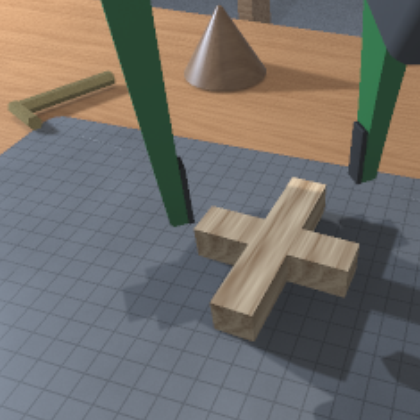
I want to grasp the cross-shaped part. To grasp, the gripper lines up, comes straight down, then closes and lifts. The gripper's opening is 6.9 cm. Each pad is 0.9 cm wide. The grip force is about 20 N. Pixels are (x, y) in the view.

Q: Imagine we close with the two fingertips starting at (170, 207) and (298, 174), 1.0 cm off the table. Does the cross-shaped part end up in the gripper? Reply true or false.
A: false
